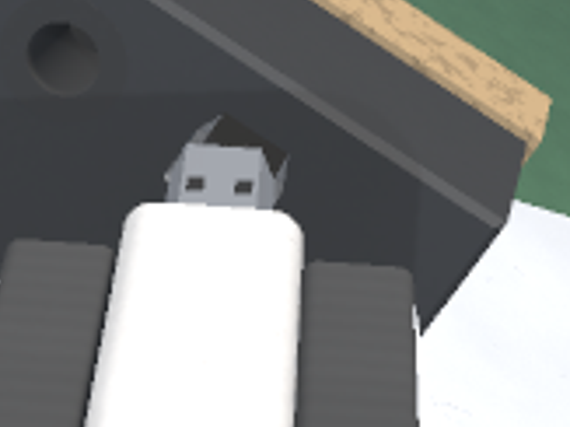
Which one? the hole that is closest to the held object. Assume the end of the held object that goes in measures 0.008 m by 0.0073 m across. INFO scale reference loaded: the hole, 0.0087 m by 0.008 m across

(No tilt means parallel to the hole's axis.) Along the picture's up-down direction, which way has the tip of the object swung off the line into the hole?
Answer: Upward
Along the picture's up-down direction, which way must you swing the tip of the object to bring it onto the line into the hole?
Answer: Downward
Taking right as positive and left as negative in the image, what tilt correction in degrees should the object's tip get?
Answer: 10°
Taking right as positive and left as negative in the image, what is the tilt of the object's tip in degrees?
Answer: -10°
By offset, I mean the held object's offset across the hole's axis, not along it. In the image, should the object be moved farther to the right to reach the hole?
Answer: No
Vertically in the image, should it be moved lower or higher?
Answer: Lower
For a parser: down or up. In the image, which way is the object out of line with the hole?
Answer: up
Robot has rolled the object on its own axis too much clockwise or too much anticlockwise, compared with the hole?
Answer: anticlockwise
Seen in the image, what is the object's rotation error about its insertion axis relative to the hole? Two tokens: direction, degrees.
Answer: anticlockwise 27
